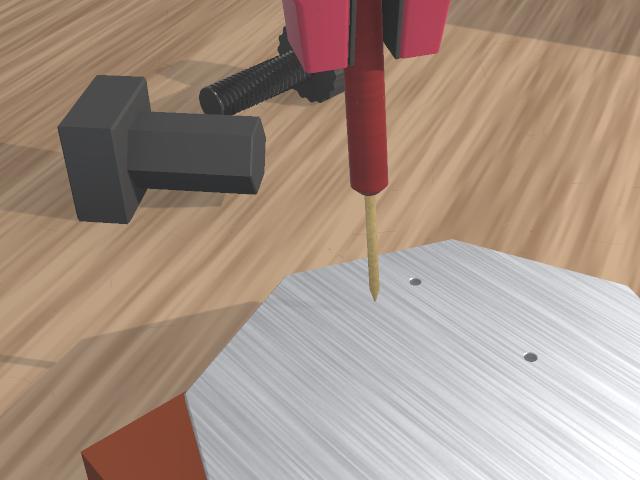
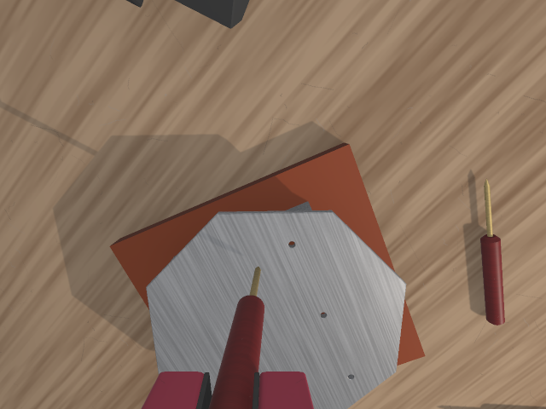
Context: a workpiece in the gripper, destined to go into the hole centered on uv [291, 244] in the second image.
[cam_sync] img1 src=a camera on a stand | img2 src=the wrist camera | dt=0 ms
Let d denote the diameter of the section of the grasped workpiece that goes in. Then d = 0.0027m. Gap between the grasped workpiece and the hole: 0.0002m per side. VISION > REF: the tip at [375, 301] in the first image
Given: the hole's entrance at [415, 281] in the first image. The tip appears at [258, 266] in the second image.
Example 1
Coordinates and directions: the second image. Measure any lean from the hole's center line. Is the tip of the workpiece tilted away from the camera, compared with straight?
Yes

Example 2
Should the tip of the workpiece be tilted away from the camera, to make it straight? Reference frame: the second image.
No

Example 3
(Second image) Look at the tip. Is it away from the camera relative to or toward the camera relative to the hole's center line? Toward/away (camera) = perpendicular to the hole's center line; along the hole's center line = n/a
away

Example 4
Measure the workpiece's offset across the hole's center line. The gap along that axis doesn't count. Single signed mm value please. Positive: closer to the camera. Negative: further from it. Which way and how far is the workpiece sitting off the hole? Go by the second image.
-9

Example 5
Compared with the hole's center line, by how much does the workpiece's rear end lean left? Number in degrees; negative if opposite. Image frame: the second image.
1.3
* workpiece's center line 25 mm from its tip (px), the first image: [371, 221]
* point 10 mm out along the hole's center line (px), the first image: [416, 253]
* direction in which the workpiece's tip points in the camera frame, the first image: [0.07, 0.84, 0.53]
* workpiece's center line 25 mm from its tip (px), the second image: [253, 292]
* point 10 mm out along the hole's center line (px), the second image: [293, 253]
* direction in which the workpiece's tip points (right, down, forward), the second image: [0.02, -0.19, 0.98]
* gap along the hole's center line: 4 mm
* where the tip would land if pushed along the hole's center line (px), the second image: [258, 262]
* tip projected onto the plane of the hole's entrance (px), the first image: [374, 312]

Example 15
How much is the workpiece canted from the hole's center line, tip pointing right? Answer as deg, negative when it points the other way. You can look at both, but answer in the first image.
3.1

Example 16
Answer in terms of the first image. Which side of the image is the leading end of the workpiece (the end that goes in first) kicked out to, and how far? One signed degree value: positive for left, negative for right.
-3.1°

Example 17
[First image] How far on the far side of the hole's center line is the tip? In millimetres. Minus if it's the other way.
-14

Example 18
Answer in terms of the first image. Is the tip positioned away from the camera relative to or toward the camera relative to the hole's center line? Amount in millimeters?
14 mm toward
